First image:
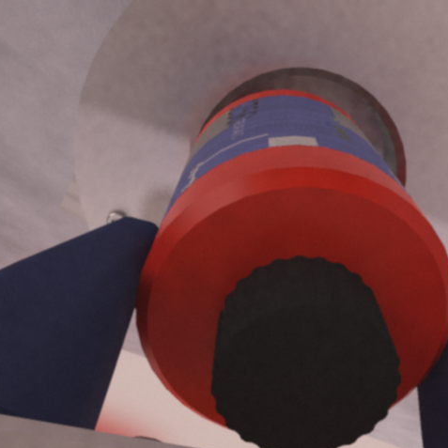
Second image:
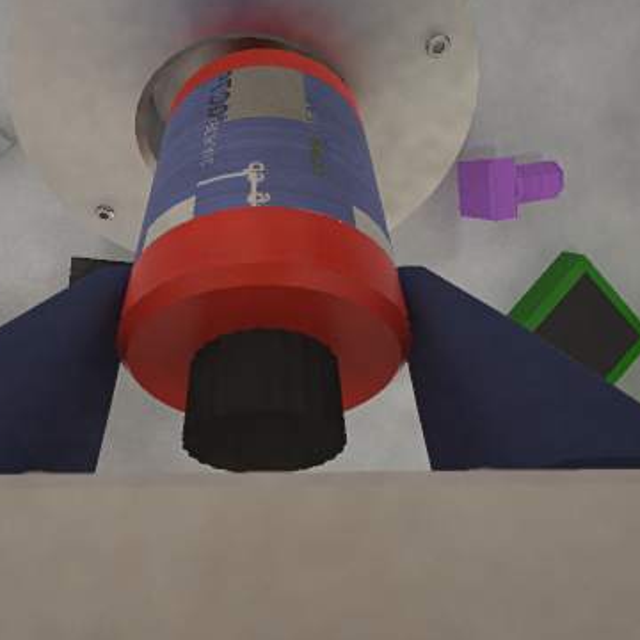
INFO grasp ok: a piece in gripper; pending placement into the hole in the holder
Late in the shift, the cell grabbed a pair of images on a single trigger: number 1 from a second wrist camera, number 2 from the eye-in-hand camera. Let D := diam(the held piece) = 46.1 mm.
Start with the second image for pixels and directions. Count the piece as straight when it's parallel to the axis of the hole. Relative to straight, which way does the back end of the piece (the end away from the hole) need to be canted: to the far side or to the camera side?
Far side
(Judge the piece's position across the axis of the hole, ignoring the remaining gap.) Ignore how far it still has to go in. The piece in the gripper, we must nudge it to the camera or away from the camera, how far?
Away from the camera, 2 mm.
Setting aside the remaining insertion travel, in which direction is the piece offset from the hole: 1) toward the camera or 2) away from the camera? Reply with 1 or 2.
1
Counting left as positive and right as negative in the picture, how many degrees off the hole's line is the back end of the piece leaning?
2.9°
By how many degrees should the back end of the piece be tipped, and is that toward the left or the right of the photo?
2.9°, toward the right.
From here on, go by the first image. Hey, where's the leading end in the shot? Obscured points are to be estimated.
(281, 183)
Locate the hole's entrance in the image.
(299, 179)
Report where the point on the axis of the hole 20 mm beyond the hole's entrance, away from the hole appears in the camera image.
(302, 204)
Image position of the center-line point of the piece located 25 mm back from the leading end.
(287, 223)
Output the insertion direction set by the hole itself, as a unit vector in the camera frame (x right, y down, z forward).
[-0.04, -0.37, 0.93]
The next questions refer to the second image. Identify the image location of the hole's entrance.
(248, 139)
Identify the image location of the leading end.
(265, 137)
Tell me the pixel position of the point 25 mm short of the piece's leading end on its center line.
(265, 208)
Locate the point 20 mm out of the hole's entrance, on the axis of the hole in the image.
(250, 196)
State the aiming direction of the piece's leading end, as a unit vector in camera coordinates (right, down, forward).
[-0.01, -0.73, 0.68]
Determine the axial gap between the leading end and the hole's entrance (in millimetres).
2 mm
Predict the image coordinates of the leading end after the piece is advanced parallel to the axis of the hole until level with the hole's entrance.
(265, 133)
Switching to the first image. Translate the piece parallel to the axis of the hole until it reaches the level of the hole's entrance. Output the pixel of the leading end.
(281, 181)
